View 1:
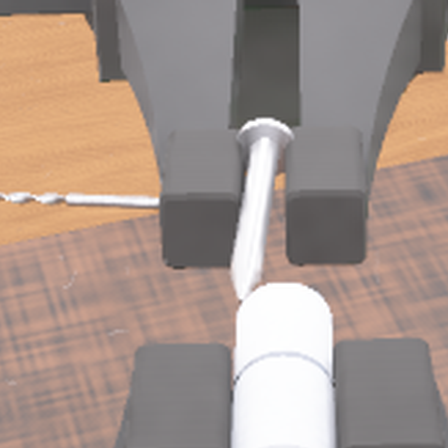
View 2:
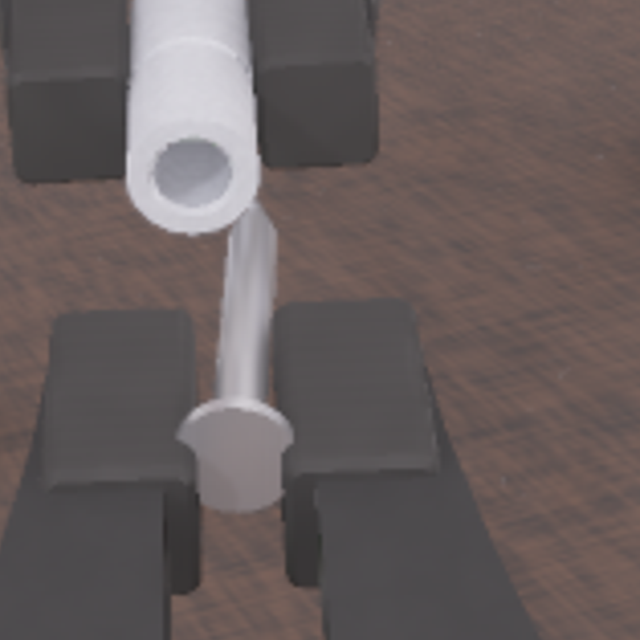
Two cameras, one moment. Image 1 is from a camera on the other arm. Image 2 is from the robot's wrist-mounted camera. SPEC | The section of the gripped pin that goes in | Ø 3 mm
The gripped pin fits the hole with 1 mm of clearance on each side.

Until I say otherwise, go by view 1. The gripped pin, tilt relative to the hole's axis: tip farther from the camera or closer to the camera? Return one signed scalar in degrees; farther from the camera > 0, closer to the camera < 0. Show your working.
Tip at [241, 301]
20 mm back along its center line: [259, 187]
If it were straight, that would be at [246, 195]
The difference has a component of 9.3 px closer to the camera
At about 8.63 px/mm, that's 9.3 / 8.63 = 1.1 mm
Its rear end leans asin(1.1 / 20) = 3° that way, so its tip points farther from the camera
Answer: 3
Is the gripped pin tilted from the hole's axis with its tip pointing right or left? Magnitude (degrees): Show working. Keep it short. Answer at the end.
Tip at [241, 301]
20 mm back along its center line: [259, 187]
If it were straight, that would be at [246, 195]
The difference has a component of 13.2 px right
At about 9.84 px/mm, that's 13.2 / 9.84 = 1.3 mm
Its rear end leans asin(1.3 / 20) = 4° that way, so its tip points left
Answer: left, 4 deg
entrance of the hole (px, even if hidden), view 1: [284, 322]
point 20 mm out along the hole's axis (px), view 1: [284, 212]
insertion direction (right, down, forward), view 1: [-0.01, 0.51, -0.86]
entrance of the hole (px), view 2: [192, 177]
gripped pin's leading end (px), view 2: [256, 203]
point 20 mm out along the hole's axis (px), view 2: [196, 355]
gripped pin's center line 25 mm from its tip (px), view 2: [238, 425]
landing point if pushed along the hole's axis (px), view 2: [254, 174]
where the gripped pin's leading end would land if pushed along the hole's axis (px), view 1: [240, 323]
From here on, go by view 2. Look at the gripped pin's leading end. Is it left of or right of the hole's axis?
right
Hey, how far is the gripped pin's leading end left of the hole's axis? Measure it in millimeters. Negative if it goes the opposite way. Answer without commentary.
-3.9
